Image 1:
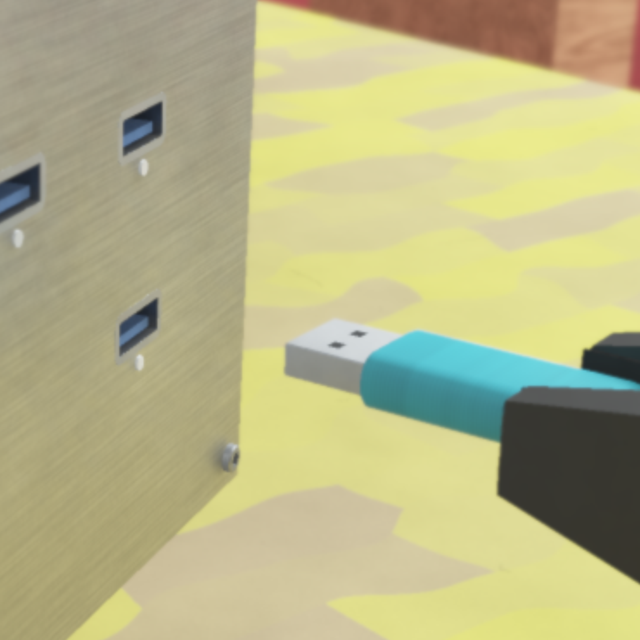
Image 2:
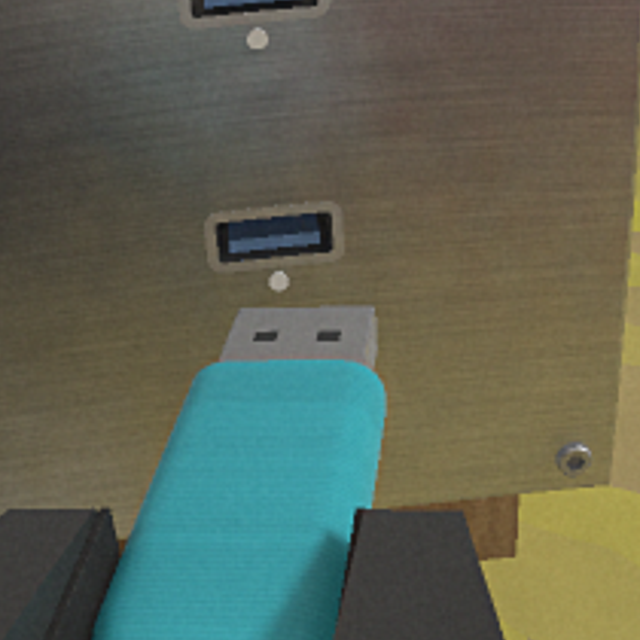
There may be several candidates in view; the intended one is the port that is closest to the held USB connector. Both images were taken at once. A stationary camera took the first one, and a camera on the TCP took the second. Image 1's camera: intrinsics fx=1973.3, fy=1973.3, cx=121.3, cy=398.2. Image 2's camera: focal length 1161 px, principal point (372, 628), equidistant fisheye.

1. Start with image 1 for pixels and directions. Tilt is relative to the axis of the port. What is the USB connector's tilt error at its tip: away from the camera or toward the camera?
The tip is off by 12° away from the camera.
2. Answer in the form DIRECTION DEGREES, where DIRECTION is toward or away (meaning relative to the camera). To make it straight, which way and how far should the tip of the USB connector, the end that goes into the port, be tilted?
toward 12
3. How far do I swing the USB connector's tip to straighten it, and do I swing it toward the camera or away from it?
12°, toward the camera
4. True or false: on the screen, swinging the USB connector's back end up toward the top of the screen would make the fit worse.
False
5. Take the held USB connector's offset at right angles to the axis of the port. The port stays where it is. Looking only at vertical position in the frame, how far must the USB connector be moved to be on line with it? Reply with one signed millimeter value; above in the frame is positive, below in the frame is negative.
-1.3 mm
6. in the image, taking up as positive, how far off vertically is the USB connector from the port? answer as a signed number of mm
+1.3 mm
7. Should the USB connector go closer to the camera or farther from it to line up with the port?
Closer
